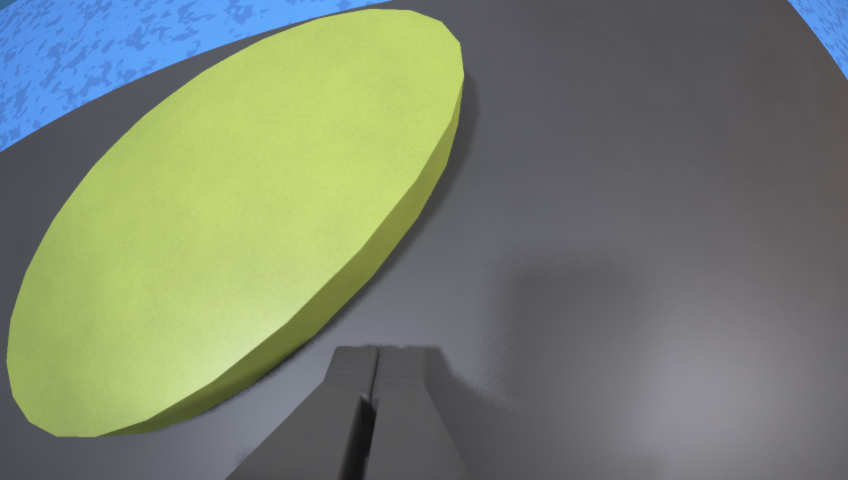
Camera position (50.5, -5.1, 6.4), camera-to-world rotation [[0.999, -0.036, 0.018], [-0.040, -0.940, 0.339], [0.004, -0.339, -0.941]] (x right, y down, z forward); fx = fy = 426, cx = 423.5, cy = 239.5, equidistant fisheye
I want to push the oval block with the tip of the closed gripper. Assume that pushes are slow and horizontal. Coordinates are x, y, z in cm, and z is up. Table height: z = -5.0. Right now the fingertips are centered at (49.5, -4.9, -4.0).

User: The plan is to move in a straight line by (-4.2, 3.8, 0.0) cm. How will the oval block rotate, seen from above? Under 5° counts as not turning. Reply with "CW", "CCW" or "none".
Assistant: none
